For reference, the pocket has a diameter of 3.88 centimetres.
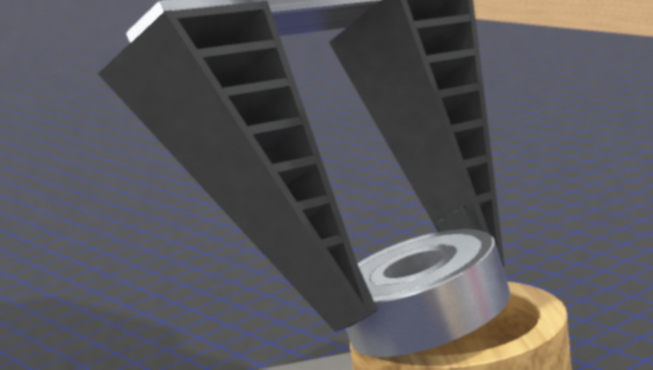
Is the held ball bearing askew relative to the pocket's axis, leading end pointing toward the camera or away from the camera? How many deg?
1° toward
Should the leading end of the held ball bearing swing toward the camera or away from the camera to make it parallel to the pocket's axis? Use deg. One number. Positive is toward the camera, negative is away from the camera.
-1
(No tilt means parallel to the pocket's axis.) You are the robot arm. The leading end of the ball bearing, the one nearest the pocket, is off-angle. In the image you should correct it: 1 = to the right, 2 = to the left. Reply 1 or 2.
2
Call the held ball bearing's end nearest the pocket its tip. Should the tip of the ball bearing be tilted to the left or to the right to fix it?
The tip should be tilted to the left.
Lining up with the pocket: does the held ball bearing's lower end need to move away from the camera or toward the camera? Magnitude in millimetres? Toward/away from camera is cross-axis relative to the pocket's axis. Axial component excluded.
6 mm away
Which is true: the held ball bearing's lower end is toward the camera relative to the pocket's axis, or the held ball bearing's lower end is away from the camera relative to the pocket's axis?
Toward
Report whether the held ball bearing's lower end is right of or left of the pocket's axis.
Left
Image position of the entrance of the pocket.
(457, 320)
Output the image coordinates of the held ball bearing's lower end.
(430, 316)
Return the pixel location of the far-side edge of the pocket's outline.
(453, 290)
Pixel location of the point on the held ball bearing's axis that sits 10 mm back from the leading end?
(417, 276)
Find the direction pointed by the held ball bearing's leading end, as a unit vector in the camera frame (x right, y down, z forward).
[0.30, 0.93, 0.21]
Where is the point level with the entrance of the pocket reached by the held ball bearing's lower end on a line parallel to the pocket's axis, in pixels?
(432, 333)
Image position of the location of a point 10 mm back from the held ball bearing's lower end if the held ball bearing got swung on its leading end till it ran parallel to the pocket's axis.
(426, 275)
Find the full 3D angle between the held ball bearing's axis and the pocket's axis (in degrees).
12
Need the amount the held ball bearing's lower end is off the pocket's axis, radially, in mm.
9
